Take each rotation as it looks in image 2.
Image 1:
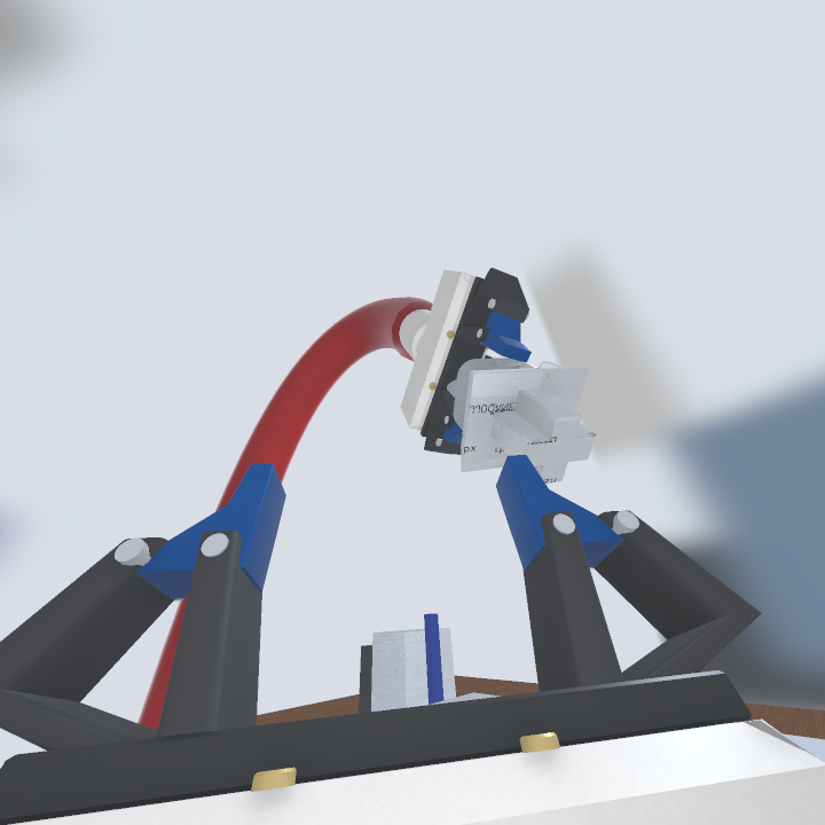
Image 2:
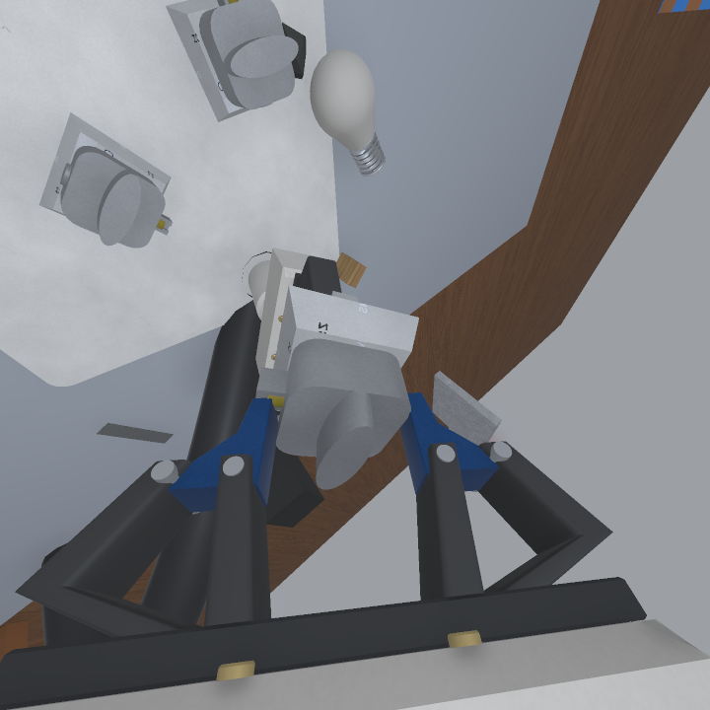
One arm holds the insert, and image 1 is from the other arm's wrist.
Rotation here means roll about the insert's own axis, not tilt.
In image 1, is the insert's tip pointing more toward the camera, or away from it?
toward

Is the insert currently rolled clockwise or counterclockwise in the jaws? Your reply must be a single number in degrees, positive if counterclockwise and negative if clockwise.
-16
